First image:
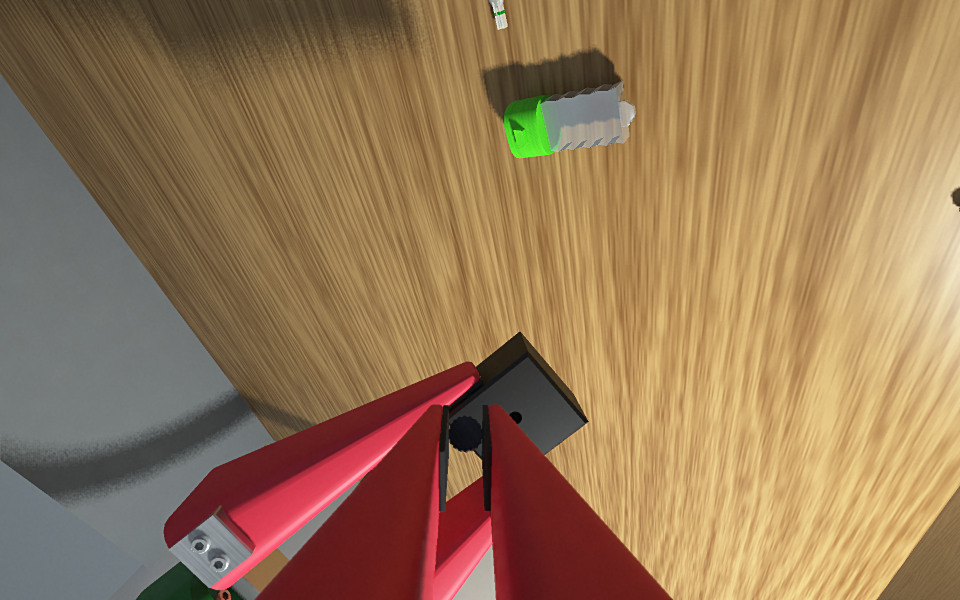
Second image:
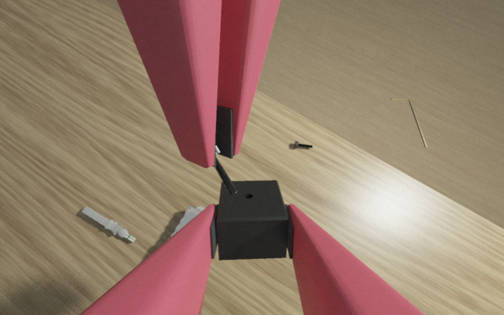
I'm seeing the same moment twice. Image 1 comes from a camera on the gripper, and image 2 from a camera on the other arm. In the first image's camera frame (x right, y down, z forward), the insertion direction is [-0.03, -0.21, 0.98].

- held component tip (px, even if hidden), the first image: [472, 441]
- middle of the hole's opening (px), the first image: [515, 418]
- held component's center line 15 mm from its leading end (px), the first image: [467, 436]
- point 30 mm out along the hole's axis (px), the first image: [525, 467]
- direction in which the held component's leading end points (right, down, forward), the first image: [0.08, 0.37, 0.93]
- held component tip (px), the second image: [234, 193]
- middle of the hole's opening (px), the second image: [248, 196]
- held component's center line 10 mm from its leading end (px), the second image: [223, 174]
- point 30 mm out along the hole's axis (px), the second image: [248, 142]
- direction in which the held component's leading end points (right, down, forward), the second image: [0.50, 0.86, 0.09]
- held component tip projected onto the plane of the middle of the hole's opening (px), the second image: [234, 211]
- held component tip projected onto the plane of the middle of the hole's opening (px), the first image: [472, 426]
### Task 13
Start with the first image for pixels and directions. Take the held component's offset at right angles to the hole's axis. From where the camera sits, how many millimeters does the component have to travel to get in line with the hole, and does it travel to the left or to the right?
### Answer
14.8 mm, to the right
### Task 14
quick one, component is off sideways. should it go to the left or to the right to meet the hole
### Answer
to the right
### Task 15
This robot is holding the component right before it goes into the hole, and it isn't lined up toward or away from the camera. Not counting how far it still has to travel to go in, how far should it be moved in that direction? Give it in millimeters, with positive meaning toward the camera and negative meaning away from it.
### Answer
+1.1 mm
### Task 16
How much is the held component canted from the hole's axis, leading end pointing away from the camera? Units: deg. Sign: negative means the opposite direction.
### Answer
+34.6
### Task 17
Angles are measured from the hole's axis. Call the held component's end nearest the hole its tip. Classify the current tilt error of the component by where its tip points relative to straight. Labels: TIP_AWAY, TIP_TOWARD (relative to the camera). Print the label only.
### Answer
TIP_AWAY
